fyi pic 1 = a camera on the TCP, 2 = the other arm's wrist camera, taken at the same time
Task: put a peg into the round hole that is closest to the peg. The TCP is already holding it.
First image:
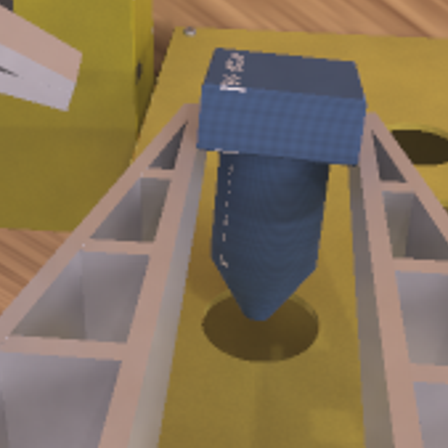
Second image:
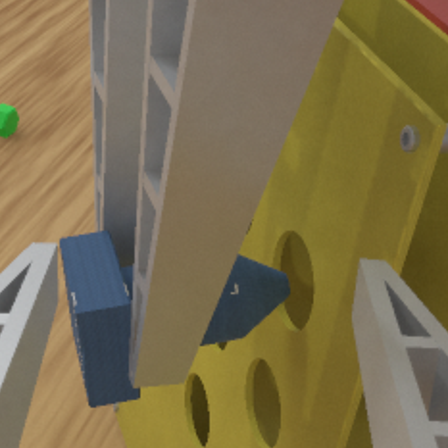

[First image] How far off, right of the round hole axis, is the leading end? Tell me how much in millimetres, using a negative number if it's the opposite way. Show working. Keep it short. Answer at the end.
Leading end at [256, 313], round hole at [260, 321]
Gap along the axis ≈ 1.6 mm
Pushed straight in, it lands at [256, 319]
Its miss has a component of 3.8 px left
Scale that way ≈ 5.24 px/mm
Offset = 3.8 / 5.24 = 0.7 mm
Answer: -0.7
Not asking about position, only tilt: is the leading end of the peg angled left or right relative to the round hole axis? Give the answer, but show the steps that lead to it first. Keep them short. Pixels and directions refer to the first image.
Leading end at [256, 313]
30 mm back along its center line: [273, 166]
If it were straight, that would be at [263, 179]
The difference has a component of 10.3 px right
At about 5.65 px/mm, that's 10.3 / 5.65 = 1.8 mm
Its back end leans asin(1.8 / 30) = 3° that way, so its leading end points left
Answer: Left
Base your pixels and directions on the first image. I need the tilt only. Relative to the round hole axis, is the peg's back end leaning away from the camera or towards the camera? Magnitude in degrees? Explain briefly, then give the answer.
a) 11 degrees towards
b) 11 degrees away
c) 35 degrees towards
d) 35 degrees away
If it were straight, the peg would be seen about 50° from end-on
It's seen about 61° from end-on
Its back end leans 61 - 50 = 11° away from the camera, so its leading end points towards the camera
Answer: b
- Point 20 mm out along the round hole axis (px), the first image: [264, 235]
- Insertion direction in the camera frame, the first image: [-0.01, 0.87, 0.49]
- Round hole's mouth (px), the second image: [292, 280]
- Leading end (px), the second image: [286, 284]
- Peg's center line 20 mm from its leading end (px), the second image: [198, 300]
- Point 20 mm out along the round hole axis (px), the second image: [206, 286]
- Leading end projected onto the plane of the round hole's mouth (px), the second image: [292, 284]
